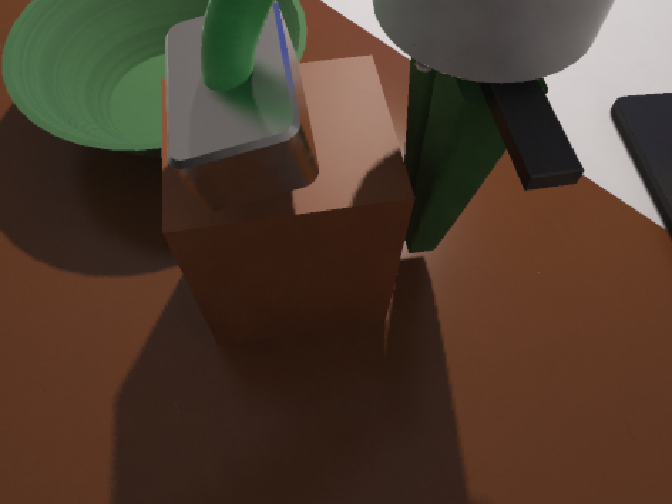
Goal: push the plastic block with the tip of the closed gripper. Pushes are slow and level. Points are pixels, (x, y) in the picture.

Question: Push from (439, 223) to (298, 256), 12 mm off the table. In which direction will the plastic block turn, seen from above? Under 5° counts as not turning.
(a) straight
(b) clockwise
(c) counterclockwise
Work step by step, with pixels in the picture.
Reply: In the picture, it goes mostly left.
The center of mass is at (287, 214). Projected to the push's height, it's at (292, 258).
The push's line passes through the center of mass.
Pushing left, through the center of mass, slides it with almost no turn.
Answer: a
